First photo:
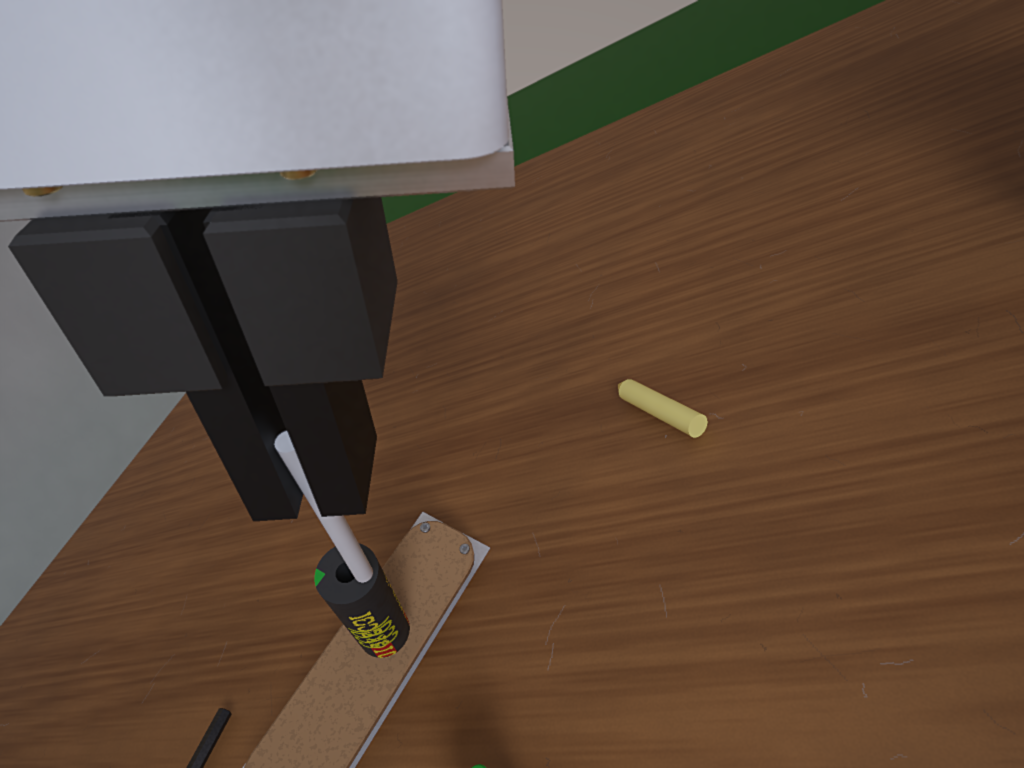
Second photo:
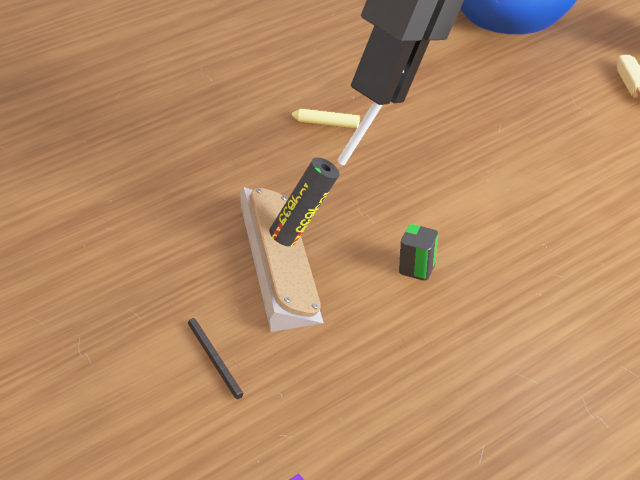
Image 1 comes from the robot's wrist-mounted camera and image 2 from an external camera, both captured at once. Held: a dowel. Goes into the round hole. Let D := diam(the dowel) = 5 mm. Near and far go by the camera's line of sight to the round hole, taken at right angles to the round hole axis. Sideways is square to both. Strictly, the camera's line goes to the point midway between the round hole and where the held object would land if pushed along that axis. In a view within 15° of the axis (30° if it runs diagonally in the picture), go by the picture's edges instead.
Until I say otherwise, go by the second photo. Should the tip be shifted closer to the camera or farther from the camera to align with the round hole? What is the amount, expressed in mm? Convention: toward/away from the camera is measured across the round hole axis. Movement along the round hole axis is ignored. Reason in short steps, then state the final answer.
The second photo: tip at (341, 162), round hole at (325, 167)
The first photo: tip at (363, 573), round hole at (346, 572)
Let g be the gap along the axis, d the offset away from the second photo's camera, and s the offset to the right in the second photo
s ≈ 5.6 mm
In the second photo it looks 7.4 mm out along the axis: 0.89 g + 0.47 d = 7.4
In the first photo it looks 3.6 mm across the axis (right is positive): 0.99 d - 0.15 s = 3.6
Solving: g = 5.9 mm, d = 4.5 mm
Answer: Closer, 4.5 mm
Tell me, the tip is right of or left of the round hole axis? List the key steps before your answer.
Tip at (341, 162), round hole at (325, 167)
Gap along the axis ≈ 6.0 mm
Pushed straight in, it lands at (336, 169)
Its miss has a component of 9.8 px right
Scale that way ≈ 1.74 px/mm
Offset = 9.8 / 1.74 = 5.6 mm
Answer: Right
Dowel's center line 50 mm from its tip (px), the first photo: (312, 483)
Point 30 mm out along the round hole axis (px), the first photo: (317, 526)
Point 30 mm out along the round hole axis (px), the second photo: (351, 127)
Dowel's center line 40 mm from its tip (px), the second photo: (375, 107)
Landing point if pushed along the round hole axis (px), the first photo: (368, 581)
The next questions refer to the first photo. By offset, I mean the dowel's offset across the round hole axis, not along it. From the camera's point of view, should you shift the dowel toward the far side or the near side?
The far side
